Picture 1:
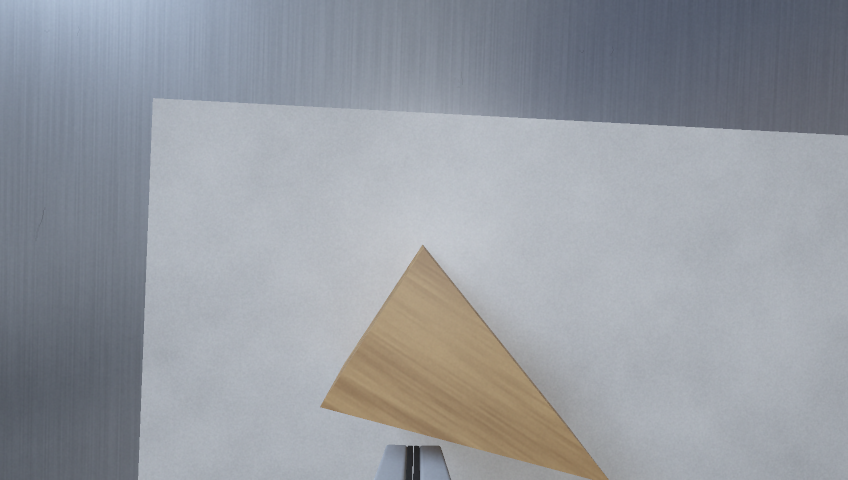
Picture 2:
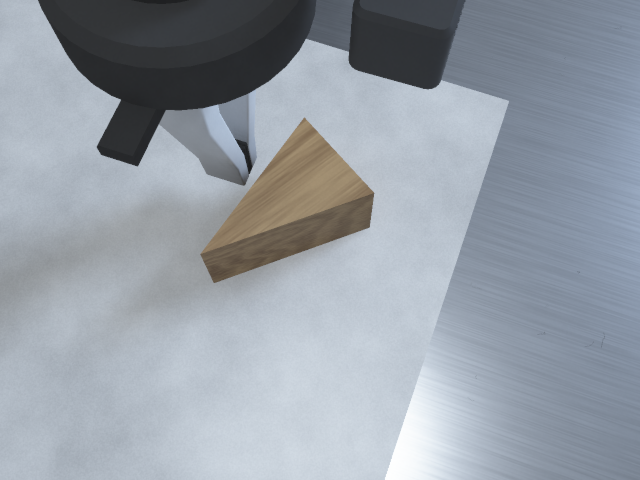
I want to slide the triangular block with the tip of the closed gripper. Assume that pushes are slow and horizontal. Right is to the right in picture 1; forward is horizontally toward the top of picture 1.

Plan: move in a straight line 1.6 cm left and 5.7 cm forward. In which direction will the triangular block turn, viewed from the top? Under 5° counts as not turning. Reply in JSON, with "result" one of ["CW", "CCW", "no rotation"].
{"result": "CW"}
